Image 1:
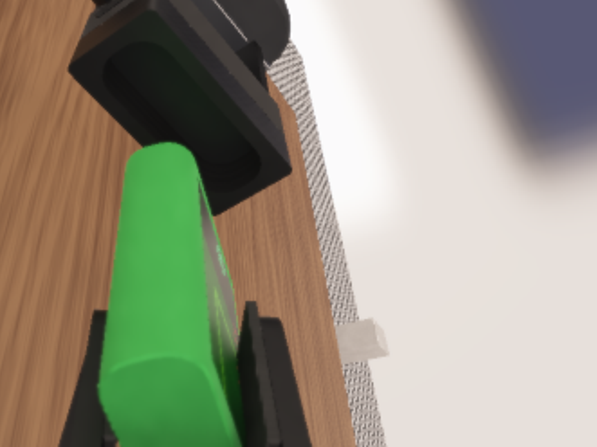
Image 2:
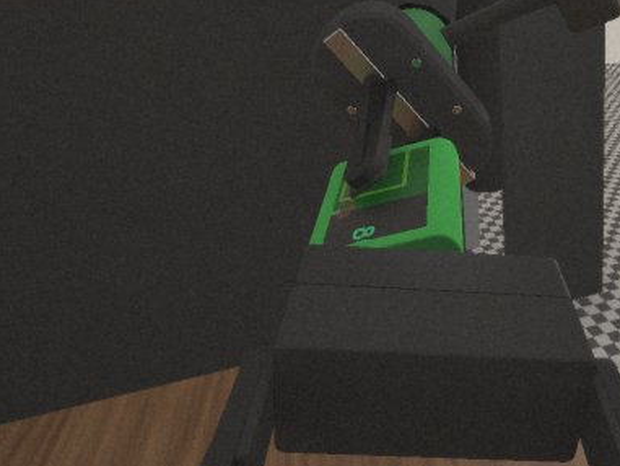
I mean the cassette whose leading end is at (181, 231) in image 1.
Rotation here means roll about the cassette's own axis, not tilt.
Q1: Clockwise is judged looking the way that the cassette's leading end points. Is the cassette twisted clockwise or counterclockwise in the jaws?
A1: counterclockwise
